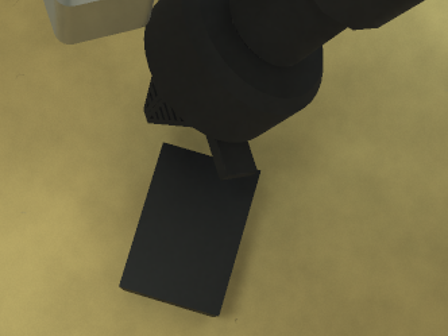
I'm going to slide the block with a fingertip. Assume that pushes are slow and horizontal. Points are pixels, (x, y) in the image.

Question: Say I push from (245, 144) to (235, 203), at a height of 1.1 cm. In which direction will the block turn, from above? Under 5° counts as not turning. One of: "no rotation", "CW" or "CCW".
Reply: CW
